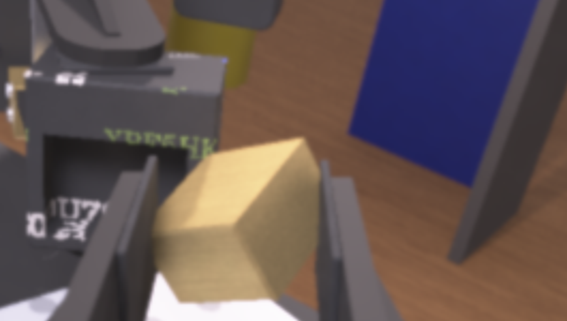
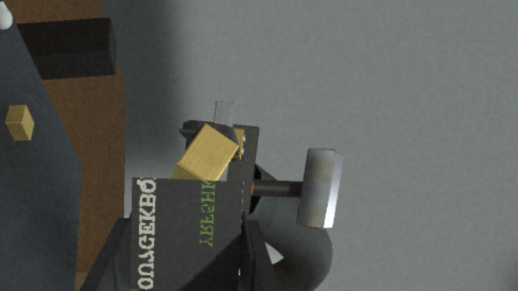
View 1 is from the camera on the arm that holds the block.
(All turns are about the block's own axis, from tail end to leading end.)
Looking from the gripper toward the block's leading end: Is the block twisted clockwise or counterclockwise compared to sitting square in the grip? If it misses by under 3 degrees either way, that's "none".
counterclockwise
